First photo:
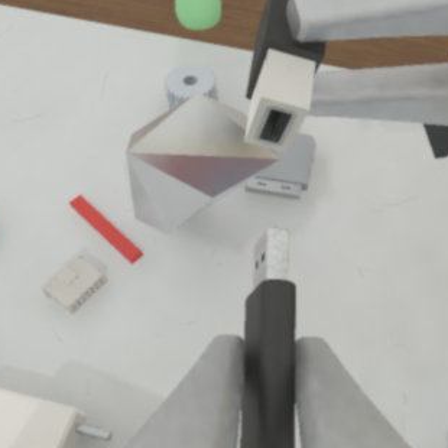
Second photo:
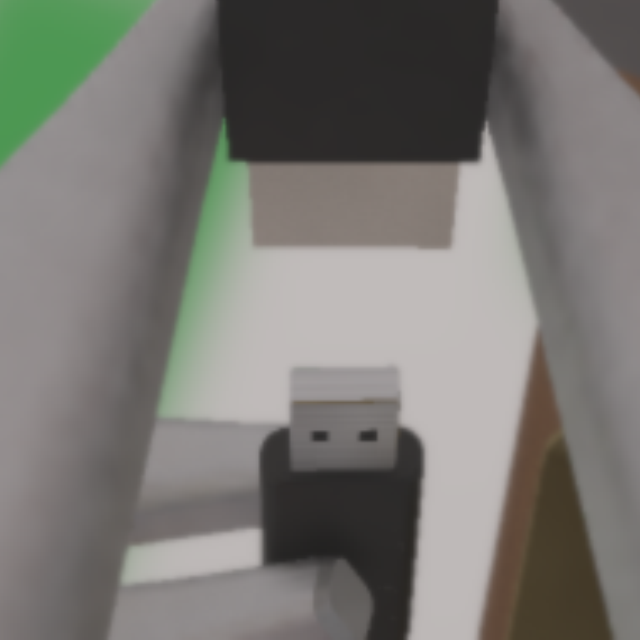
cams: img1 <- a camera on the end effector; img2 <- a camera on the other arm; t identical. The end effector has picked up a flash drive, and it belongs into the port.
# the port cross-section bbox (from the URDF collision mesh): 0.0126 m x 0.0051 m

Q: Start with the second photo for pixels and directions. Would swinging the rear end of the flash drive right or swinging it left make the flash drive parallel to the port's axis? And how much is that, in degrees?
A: right, 1 degree
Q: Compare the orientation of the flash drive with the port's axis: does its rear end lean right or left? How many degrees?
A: left, 1 degree
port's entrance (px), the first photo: [274, 126]
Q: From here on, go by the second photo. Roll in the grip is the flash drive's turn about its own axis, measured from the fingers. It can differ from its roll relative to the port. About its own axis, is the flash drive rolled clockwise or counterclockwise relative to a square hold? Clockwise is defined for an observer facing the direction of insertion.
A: clockwise
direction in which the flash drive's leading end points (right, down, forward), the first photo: [0.03, -0.95, 0.30]
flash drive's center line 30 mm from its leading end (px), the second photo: [339, 545]
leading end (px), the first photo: [270, 237]
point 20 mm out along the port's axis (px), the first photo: [263, 203]
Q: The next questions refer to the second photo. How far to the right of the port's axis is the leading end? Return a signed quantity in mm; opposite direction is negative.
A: -0.5
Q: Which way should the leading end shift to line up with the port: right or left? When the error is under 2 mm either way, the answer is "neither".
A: neither
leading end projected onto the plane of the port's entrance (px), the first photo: [286, 128]
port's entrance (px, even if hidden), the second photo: [352, 199]
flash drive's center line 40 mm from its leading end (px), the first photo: [266, 430]
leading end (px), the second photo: [344, 383]
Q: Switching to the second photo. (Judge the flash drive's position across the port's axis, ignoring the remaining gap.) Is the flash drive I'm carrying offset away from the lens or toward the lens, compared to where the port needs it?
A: It's offset toward the lens.
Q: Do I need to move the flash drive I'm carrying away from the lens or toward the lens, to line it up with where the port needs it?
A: I need to move it away from the lens.
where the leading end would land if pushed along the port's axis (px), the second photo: [347, 221]
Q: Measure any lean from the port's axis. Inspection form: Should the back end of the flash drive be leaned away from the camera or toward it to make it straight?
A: The back end should be leaned 6° away from the camera.
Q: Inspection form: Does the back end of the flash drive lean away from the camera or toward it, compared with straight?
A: The back end leans 6° toward the camera.
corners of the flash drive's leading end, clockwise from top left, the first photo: [268, 226], [288, 228], [272, 248], [253, 245]
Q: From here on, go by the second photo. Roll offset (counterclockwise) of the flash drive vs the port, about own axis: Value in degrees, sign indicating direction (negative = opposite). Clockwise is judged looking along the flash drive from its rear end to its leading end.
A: -2
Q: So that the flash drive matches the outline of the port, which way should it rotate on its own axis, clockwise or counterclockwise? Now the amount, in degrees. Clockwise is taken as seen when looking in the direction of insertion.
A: counterclockwise, 2 degrees
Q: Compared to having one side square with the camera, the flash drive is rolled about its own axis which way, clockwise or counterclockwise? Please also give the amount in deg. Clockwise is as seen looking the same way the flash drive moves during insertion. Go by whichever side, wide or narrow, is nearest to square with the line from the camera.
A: clockwise, 3 degrees
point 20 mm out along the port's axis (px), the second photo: [350, 319]
